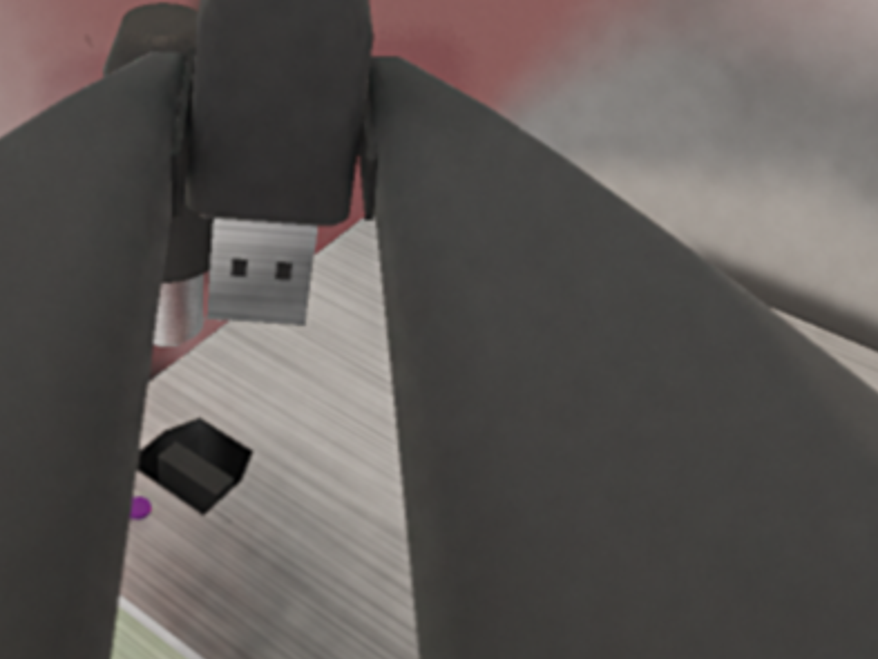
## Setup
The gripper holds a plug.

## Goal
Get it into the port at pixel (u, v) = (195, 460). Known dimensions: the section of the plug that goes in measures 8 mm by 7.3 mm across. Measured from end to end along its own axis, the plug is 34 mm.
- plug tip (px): (257, 295)
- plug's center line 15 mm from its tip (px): (271, 144)
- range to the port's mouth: 10.9 cm
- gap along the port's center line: 12 mm
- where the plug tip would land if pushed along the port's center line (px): (252, 403)

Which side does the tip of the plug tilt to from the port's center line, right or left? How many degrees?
3° left

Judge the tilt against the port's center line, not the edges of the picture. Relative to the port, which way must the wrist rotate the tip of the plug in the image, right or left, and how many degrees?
Right, 3 degrees

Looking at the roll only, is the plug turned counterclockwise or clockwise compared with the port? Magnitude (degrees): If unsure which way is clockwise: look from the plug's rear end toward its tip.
38° counterclockwise

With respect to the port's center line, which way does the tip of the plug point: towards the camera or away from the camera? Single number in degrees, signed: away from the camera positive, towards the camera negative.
2

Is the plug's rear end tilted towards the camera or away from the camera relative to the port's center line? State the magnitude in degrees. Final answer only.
2° towards

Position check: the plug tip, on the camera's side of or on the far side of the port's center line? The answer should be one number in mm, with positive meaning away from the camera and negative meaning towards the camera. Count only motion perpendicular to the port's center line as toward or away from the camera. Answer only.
7

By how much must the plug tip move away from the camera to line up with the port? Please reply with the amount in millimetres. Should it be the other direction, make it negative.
-7

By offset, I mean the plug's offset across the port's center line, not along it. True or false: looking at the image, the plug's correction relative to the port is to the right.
False

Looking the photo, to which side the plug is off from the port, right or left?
Right
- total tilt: 3°
